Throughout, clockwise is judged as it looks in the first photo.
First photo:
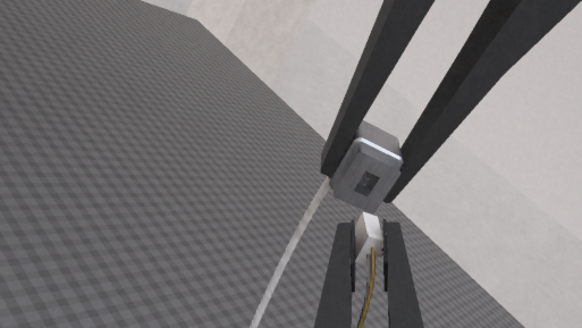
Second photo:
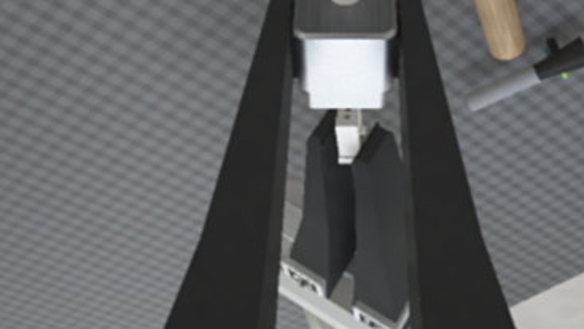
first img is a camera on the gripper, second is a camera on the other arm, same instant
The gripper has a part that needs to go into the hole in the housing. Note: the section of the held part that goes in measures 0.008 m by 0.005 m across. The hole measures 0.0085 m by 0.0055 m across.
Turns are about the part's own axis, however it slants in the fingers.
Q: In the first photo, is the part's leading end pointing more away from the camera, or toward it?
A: away
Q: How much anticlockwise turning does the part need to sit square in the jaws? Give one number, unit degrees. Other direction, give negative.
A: 27
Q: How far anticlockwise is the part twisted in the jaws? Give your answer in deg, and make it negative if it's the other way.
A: -27
